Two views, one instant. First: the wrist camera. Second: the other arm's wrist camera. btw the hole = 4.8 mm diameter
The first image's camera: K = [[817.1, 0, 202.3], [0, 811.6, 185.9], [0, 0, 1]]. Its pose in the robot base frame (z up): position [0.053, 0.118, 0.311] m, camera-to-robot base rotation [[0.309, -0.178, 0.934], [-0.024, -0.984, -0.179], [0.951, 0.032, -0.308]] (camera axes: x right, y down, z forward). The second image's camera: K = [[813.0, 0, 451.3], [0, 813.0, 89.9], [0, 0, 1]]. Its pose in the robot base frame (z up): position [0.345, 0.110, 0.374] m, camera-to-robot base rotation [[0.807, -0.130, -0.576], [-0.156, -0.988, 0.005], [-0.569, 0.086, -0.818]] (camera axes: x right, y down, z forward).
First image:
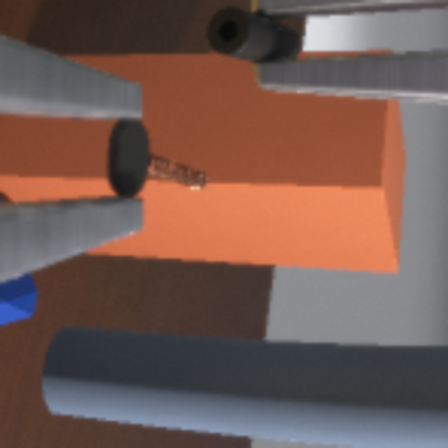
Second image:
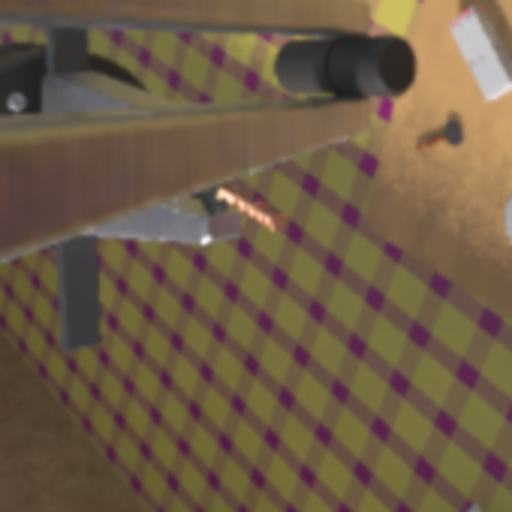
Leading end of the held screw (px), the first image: (200, 180)
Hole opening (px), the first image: (228, 30)
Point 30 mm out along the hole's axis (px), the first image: (156, 10)
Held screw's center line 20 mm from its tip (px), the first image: (150, 164)
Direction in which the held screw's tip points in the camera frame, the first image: [0.47, 0.15, 0.87]
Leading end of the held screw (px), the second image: (279, 222)
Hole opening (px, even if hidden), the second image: (296, 66)
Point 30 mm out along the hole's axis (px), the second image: (220, 66)
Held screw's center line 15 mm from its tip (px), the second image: (242, 201)
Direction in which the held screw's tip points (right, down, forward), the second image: [0.70, 0.21, -0.69]
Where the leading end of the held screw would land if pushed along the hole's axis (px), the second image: (308, 229)
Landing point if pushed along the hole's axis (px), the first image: (223, 179)

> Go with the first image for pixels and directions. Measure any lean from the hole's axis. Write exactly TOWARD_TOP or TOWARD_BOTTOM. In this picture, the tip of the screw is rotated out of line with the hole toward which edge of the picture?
TOWARD_BOTTOM

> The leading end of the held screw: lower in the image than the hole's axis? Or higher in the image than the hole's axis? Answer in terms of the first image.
Lower

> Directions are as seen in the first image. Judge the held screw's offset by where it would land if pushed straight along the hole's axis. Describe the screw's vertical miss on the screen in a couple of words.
Too far down
